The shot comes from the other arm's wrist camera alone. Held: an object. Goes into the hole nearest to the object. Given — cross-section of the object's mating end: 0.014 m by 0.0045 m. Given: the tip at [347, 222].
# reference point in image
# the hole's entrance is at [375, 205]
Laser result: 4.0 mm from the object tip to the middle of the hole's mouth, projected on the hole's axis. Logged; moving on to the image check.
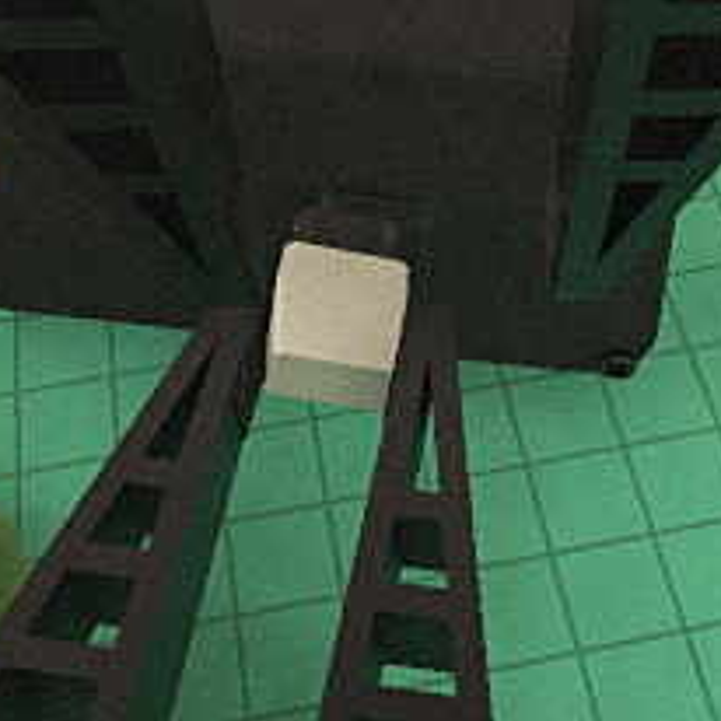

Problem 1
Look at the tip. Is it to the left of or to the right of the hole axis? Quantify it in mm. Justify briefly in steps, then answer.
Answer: Tip at [347, 222], hole at [375, 205]
Gap along the axis ≈ 4.0 mm
Pushed straight in, it lands at [353, 200]
Its miss has a component of 21.8 px to the left
Scale that way ≈ 7.25 px/mm
Offset = 21.8 / 7.25 = 3.0 mm
So: left, 3.0 mm
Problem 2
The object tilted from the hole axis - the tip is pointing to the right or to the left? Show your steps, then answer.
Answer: Tip at [347, 222]
20 mm back along its center line: [335, 336]
If it were straight, that would be at [317, 340]
The difference has a component of 17.2 px to the right
At about 7.89 px/mm, that's 17.2 / 7.89 = 2.2 mm
Its rear end leans asin(2.2 / 20) = 6° that way, so its tip points to the left
So: left
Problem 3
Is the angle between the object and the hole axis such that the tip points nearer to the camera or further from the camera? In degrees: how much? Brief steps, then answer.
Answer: If it were straight, the object would be seen about 51° from end-on
It's seen about 47° from end-on
Its rear end leans 51 - 47 = 4° nearer to the camera, so its tip points further from the camera
So: further, 4°
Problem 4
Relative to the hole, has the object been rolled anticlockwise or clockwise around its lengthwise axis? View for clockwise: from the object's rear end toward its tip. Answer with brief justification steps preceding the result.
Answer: Across its tip, its midline runs from [297, 213] to [397, 232]
Matched to the hole, that would run from [296, 222] to [399, 222]
So it's rolled about 15° clockwise
So: clockwise
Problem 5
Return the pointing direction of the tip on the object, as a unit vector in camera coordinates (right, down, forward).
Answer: [0.03, -0.75, 0.66]
